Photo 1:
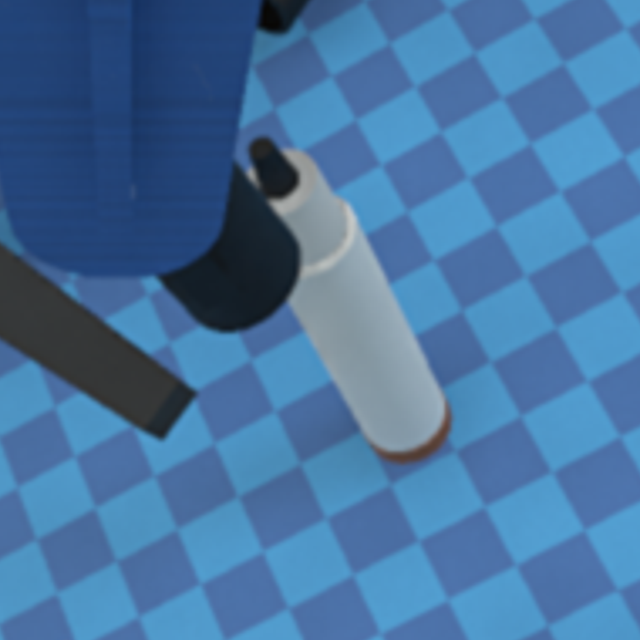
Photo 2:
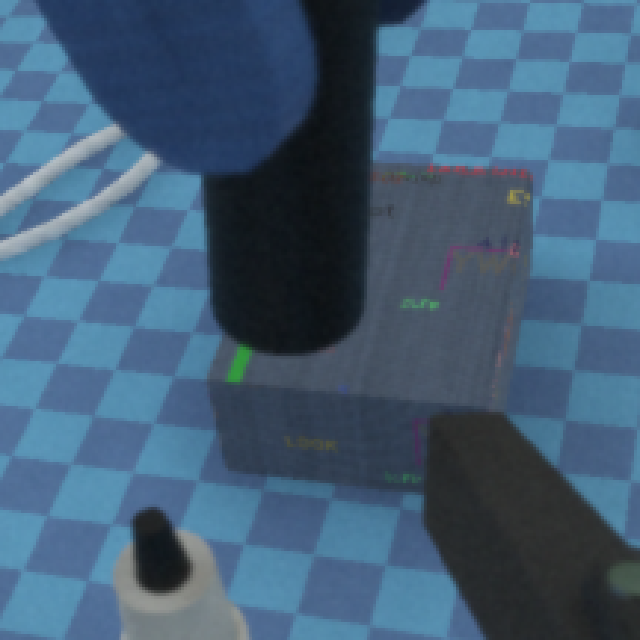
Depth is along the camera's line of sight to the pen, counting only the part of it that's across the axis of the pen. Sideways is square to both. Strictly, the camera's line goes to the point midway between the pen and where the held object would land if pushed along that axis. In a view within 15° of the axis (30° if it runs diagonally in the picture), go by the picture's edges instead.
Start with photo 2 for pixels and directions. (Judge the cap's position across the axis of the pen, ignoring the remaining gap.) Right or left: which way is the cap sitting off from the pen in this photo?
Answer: right
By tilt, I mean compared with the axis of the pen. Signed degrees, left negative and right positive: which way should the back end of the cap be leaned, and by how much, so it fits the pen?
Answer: -5°
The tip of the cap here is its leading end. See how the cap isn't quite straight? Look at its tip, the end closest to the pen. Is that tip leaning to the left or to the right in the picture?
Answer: Left
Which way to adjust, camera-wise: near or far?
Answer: Near.
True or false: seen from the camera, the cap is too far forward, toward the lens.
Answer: False
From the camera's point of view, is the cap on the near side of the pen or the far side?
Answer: The far side.
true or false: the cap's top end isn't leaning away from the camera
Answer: true
